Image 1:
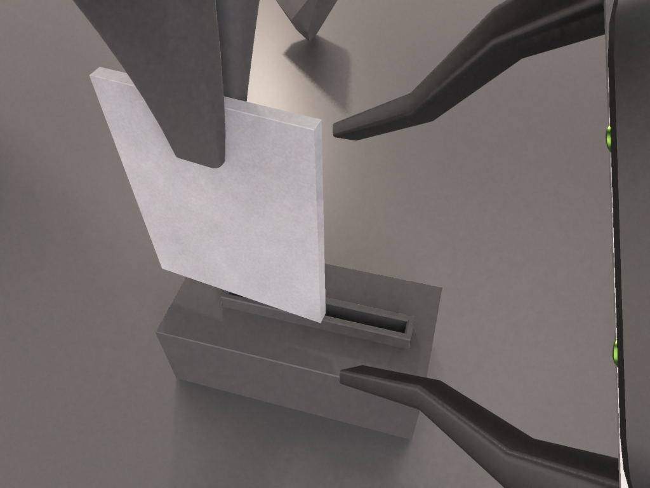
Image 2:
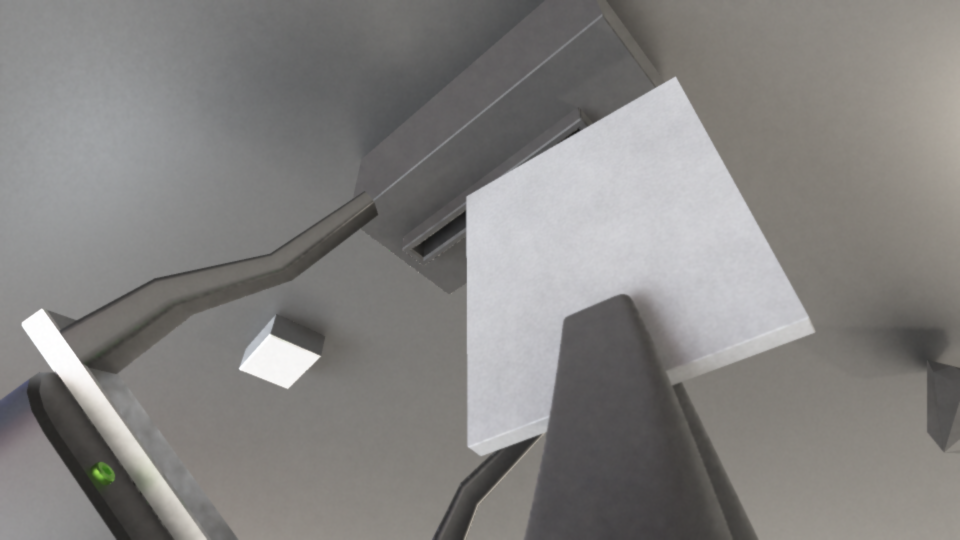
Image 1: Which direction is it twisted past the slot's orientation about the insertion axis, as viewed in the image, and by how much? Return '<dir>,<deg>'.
clockwise,7
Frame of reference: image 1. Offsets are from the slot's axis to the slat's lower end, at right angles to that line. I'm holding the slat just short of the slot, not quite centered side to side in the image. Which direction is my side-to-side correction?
Rightward.
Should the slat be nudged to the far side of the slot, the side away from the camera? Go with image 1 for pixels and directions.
No
